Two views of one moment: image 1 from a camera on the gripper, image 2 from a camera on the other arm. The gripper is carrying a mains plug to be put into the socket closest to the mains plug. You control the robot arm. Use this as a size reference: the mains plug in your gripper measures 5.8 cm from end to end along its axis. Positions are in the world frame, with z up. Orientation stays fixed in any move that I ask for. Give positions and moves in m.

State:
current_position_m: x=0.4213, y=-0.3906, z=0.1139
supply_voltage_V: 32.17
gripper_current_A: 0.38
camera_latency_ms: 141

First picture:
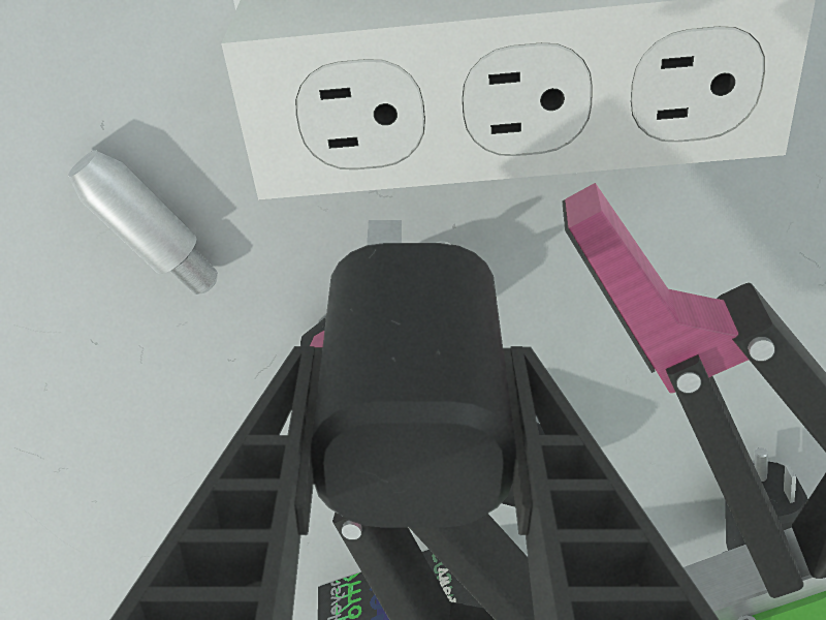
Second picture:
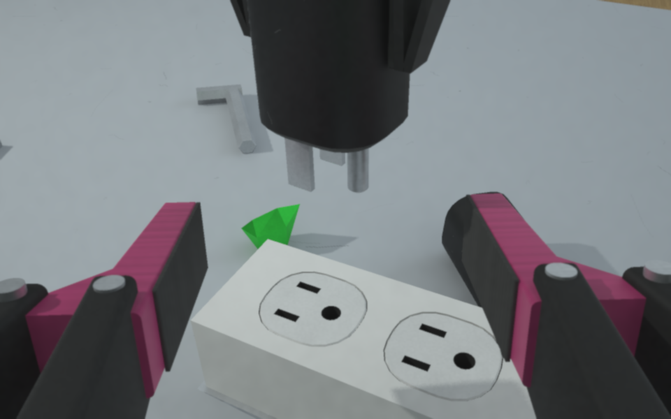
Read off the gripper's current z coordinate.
0.1139
